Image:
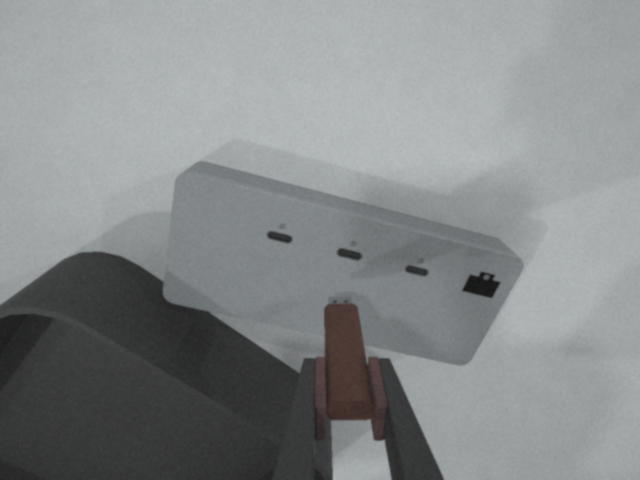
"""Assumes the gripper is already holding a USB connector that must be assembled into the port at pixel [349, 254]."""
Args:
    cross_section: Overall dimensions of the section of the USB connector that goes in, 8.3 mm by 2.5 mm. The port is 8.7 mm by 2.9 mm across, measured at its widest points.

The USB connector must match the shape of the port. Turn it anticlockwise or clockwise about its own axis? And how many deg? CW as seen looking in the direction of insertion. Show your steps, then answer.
Across its tip, its midline runs from (327,299) to (351,299)
Matched to the port, that would run from (328,296) to (351,301)
So it's rolled about 15° anticlockwise
So: 15° clockwise
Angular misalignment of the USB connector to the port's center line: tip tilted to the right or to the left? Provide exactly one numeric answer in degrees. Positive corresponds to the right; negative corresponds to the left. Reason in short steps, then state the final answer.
Tip at (339,299)
30 mm back along its center line: (345,361)
If it were straight, that would be at (345,361)
The difference has a component of 0.0 px to the left
At about 3.74 px/mm, that's 0.0 / 3.74 = 0.0 mm
Its tail end leans asin(0.0 / 30) = 0° that way
So: 0
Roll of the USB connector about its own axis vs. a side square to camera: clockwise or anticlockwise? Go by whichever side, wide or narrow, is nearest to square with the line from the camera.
Clockwise
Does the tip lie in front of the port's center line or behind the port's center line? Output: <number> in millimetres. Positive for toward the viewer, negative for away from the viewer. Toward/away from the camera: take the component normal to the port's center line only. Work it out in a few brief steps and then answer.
Tip at (339,299), port at (349,254)
Gap along the axis ≈ 9.1 mm
Pushed straight in, it lands at (338,285)
Its miss has a component of 29.2 px away from the viewer
Scale that way ≈ 2.45 px/mm
Offset = 29.2 / 2.45 = 11.9 mm
So: -11.9
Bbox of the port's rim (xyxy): [337, 248, 361, 259]
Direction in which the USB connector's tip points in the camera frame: [0.00, -0.41, 0.91]
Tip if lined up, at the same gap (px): (351,266)
